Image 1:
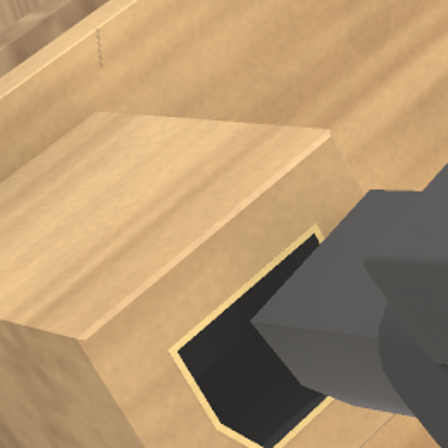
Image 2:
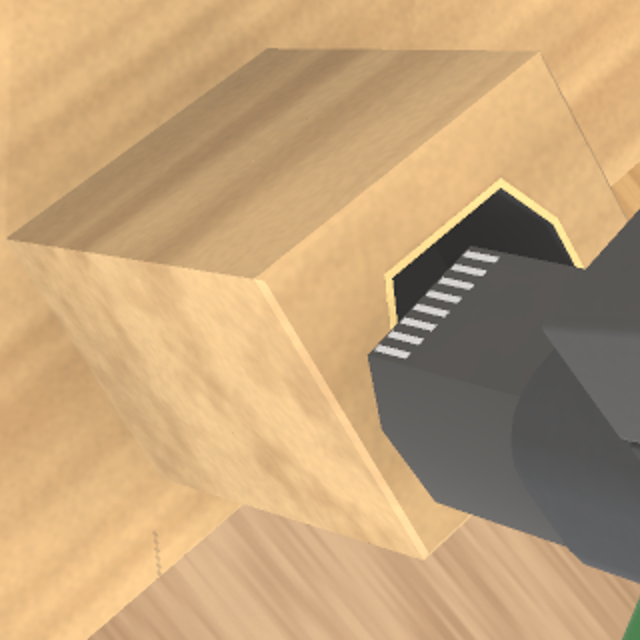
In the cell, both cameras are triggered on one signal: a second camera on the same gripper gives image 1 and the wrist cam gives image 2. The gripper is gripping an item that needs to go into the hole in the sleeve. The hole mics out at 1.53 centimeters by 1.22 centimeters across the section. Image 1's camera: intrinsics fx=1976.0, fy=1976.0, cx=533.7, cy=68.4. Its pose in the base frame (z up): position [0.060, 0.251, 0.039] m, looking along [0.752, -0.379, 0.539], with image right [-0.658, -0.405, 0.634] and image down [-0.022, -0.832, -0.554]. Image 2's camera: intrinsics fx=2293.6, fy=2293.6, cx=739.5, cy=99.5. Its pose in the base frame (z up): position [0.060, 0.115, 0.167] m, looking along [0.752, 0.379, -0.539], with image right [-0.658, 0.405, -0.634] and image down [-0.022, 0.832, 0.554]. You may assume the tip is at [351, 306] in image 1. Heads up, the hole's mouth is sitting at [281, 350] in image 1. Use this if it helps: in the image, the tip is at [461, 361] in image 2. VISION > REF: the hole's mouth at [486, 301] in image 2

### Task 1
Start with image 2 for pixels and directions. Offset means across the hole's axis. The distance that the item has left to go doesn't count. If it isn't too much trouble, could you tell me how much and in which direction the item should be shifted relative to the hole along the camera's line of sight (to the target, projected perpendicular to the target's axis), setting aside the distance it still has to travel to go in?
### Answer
3.6 mm away from the camera
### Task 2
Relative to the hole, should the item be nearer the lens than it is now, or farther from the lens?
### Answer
Farther
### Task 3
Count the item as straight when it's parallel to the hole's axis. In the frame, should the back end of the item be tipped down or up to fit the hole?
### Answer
up
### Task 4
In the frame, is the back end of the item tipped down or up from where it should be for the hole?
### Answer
down
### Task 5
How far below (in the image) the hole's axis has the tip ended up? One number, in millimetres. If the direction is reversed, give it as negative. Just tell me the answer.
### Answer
4.3
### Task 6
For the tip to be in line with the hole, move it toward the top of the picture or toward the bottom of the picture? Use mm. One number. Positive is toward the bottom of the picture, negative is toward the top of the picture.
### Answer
-4.3
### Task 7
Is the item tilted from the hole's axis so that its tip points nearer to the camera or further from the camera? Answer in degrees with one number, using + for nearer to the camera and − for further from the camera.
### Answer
3
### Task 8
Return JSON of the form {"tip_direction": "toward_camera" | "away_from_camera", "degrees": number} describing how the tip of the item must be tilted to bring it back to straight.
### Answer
{"tip_direction": "away_from_camera", "degrees": 3}
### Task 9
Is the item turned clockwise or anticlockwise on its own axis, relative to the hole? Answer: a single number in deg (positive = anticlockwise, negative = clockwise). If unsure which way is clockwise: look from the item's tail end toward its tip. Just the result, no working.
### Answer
7
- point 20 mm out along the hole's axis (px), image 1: [436, 385]
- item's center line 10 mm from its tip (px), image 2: [553, 385]
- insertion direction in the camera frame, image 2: [-0.66, -0.02, 0.75]
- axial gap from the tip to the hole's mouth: 3.4 mm
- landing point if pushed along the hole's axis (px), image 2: [433, 356]
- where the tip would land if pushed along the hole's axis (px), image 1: [326, 302]
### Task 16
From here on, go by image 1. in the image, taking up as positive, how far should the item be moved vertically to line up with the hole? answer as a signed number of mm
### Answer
-4.5 mm
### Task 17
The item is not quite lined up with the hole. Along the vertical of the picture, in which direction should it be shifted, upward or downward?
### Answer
Downward
